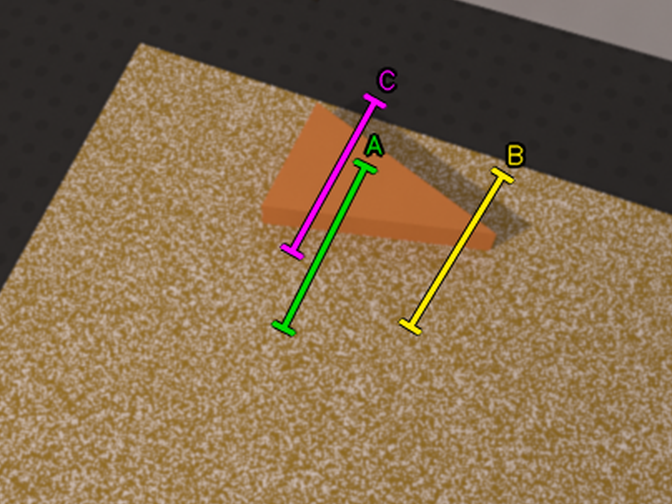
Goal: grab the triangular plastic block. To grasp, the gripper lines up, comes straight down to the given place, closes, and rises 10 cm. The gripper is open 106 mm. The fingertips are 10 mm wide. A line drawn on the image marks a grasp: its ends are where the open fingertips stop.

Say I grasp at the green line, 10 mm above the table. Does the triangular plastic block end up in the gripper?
No
